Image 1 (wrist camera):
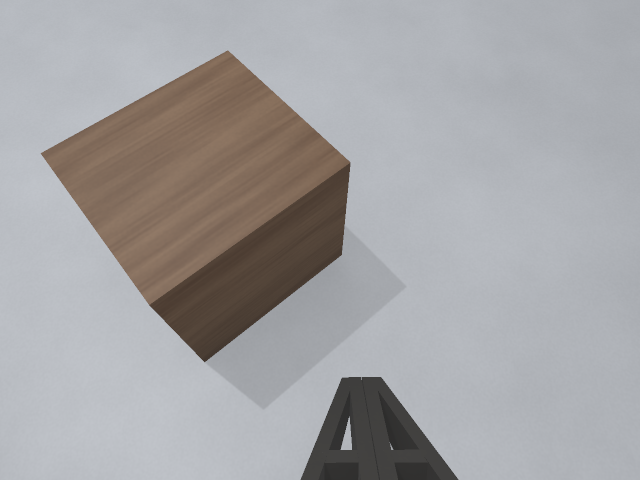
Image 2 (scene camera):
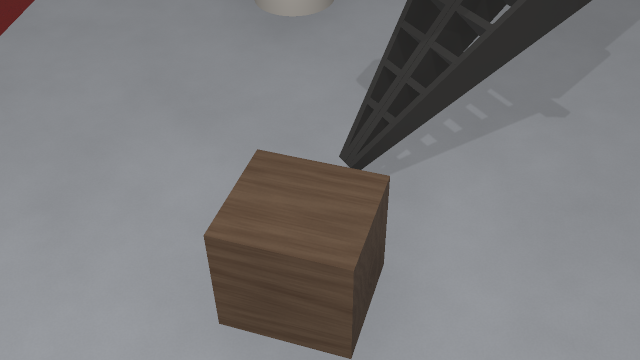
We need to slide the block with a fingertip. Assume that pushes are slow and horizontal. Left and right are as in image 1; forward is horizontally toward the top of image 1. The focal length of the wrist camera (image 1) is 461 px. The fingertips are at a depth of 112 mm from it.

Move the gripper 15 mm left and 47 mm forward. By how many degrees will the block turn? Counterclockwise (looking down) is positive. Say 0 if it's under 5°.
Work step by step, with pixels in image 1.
The push goes from [361, 387] to [303, 219].
In image 1, it goes mostly up.
The center of mass is at [215, 212]. Projected to the push's height, it's at [219, 222].
The push's line passes right of the center of mass.
Pushing up, right of the center of mass, turns it counterclockwise.
Answer: 19
